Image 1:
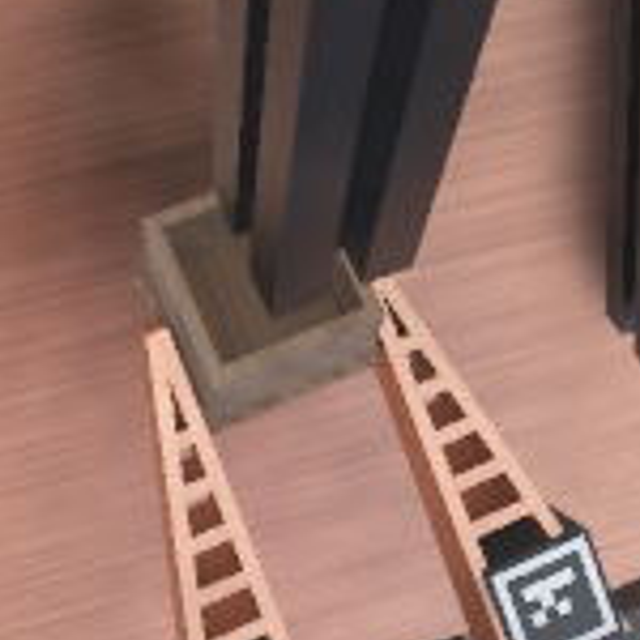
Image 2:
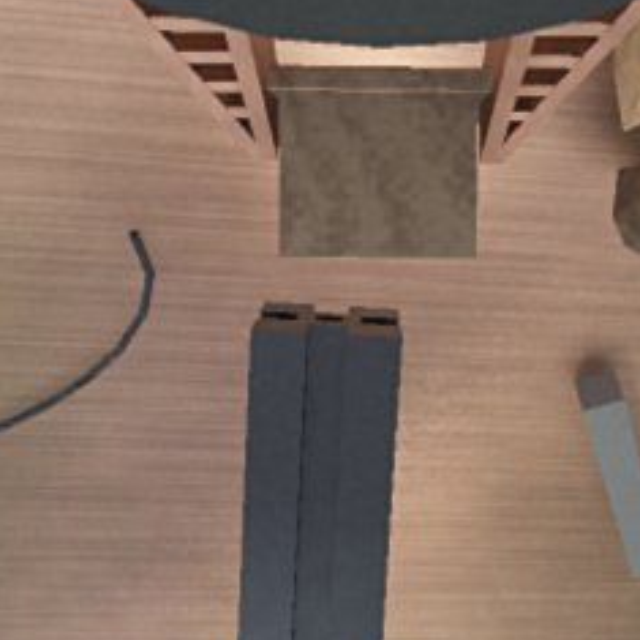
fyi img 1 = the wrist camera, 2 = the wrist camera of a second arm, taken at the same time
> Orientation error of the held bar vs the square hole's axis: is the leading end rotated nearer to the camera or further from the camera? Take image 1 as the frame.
nearer
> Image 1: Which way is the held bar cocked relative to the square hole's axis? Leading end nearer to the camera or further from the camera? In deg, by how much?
6.1° nearer
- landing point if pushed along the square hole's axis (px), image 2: (329,253)
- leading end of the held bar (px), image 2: (329,318)
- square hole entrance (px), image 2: (377,253)
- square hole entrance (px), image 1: (263,266)
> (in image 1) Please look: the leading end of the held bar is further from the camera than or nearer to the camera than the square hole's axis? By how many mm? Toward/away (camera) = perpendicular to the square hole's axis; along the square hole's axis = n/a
3.7 mm further
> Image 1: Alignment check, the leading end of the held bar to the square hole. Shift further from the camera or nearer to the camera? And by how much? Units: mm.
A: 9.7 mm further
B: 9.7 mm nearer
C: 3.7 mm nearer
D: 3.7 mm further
C
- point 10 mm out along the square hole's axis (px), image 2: (376,325)
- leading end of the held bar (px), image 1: (312,226)
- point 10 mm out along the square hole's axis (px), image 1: (265,244)
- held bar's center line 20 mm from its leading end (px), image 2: (322,455)
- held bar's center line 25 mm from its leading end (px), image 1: (326,139)
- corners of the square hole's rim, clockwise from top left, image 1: (162,227), (302,171), (365,306), (221,366)
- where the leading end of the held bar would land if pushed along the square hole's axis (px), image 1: (307,247)
